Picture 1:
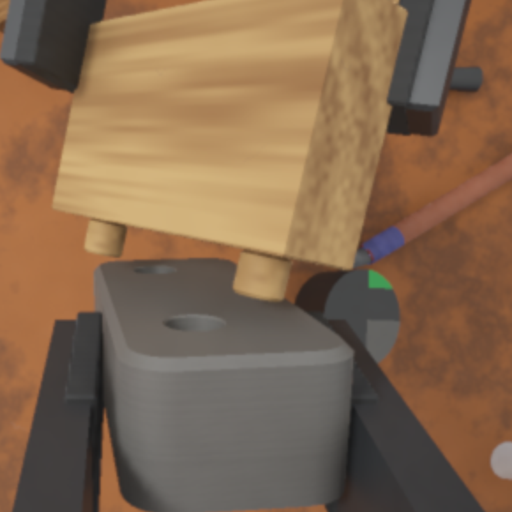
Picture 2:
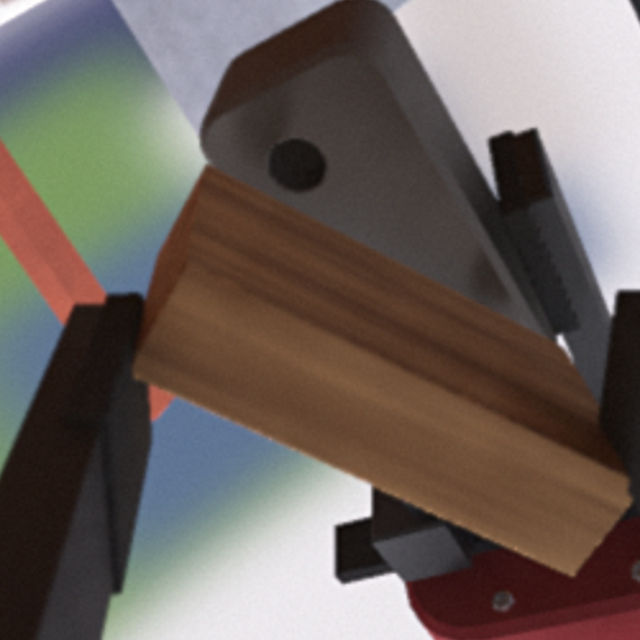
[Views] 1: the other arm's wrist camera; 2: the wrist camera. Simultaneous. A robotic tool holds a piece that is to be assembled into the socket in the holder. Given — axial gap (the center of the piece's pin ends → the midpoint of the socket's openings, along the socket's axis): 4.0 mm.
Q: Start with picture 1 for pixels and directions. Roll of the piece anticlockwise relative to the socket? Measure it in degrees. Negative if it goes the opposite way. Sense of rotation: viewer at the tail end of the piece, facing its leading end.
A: 30
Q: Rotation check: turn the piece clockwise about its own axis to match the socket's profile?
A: Yes
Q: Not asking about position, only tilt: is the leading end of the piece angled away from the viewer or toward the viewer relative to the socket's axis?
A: Toward
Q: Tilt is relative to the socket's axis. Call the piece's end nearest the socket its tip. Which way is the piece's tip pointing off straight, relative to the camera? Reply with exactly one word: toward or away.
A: toward
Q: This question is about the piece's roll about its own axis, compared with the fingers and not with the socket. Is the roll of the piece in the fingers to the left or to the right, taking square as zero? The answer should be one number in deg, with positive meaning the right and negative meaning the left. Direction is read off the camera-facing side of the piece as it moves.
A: -29
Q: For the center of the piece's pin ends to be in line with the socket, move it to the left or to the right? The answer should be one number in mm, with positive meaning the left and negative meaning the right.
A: 0
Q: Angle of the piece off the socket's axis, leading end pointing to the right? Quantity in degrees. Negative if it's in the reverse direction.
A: -12
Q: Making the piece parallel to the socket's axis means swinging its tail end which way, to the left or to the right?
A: Left
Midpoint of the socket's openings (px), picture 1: (171, 291)
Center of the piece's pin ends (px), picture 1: (169, 272)
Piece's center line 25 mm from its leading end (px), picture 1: (196, 148)
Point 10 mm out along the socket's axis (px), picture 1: (171, 242)
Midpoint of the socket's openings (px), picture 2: (365, 269)
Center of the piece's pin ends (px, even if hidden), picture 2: (362, 283)
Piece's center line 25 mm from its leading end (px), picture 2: (376, 346)
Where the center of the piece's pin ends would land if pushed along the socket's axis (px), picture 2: (363, 271)
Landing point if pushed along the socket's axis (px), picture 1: (169, 291)
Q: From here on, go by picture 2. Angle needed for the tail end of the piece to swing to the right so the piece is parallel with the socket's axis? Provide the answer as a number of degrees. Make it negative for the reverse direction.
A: -8
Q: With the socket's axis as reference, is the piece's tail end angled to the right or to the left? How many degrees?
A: Right, 8 degrees
